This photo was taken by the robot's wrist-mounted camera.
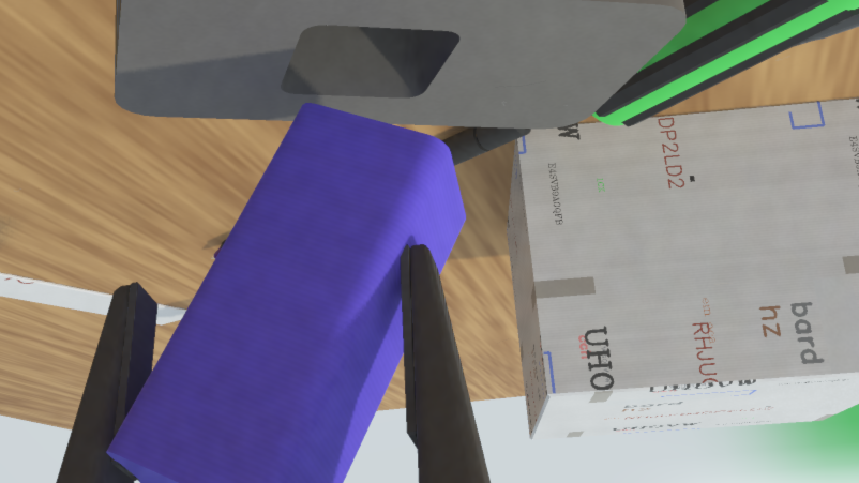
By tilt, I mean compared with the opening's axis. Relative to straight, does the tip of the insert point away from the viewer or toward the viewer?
away

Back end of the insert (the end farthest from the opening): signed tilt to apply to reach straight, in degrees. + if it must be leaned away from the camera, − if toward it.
9°

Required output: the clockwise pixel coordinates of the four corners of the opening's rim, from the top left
(304,23), (465,31), (420,98), (277,93)

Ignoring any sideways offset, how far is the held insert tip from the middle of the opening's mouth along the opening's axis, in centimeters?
1.46 cm

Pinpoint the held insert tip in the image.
(385,164)

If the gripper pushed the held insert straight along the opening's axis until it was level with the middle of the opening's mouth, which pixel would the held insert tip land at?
(377,63)

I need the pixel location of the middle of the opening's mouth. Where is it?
(367,64)

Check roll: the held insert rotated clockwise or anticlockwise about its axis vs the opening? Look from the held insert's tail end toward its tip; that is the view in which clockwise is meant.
Anticlockwise

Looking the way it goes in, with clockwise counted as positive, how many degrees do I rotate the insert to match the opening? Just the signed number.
+27

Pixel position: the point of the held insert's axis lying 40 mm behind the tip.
(243,441)

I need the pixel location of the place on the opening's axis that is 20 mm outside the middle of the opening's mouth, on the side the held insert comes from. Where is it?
(377,204)

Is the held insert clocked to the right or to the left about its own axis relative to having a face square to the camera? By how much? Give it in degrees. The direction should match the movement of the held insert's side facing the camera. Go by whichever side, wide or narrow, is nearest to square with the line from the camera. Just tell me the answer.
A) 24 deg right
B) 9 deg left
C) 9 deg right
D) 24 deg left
D

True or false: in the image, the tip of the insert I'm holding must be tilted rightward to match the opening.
False

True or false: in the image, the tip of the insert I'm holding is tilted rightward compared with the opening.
True

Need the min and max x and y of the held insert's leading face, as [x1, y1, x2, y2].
[297, 98, 468, 226]
